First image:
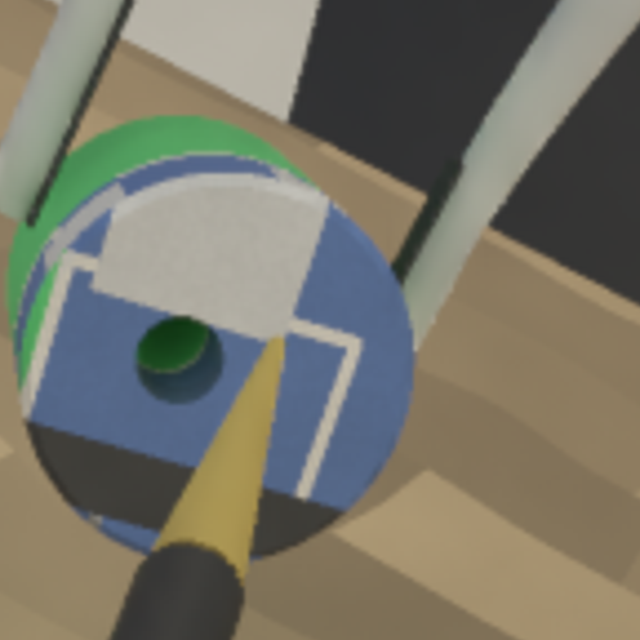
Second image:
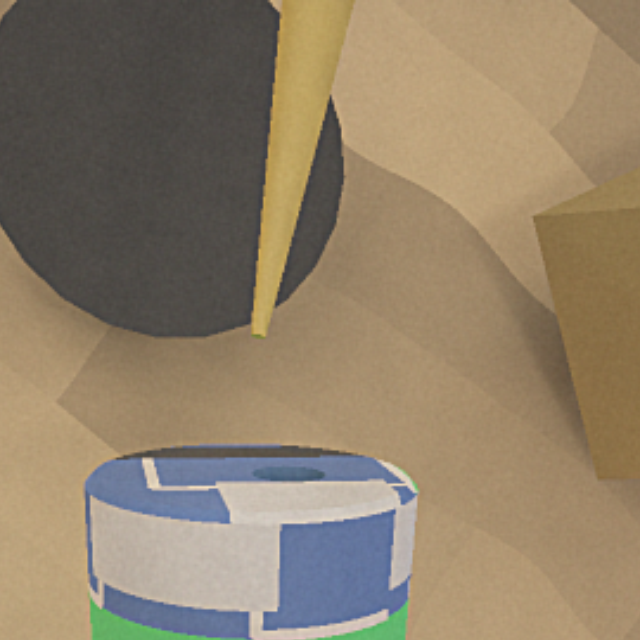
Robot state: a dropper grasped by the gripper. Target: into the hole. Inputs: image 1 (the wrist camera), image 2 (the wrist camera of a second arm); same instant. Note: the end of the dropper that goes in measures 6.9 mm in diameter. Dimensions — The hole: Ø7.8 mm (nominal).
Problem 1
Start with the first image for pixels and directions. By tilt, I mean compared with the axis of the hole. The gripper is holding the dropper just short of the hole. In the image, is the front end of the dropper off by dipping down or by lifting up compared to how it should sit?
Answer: up
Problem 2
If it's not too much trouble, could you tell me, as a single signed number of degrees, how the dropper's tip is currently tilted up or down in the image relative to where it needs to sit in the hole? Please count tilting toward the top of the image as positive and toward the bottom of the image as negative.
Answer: +16°
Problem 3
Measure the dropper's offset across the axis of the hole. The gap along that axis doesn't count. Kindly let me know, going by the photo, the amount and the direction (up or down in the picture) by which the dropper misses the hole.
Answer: Up, 4.7 mm
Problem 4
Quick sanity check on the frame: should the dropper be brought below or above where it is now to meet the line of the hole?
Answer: Below
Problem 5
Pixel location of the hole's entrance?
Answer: (179, 360)
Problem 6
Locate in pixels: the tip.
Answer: (277, 343)
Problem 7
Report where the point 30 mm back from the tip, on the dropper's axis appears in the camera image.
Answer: (200, 559)
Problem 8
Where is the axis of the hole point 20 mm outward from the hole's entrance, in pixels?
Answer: (207, 422)
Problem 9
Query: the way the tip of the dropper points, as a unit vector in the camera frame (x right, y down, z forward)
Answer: [0.23, -0.64, 0.73]
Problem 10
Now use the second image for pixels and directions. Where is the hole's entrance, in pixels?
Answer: (289, 474)
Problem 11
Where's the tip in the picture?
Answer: (258, 336)
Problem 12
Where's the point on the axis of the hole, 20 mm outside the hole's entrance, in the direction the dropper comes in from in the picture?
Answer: (296, 267)
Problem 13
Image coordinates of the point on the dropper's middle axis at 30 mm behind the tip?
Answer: (315, 12)
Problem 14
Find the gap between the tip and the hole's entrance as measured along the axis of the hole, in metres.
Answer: 0.0142 m
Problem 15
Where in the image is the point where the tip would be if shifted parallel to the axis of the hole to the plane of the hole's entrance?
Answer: (255, 488)
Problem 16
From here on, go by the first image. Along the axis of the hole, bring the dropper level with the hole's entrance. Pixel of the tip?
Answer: (252, 304)
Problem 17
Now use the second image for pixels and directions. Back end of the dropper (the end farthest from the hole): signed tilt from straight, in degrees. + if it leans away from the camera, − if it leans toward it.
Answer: 23°
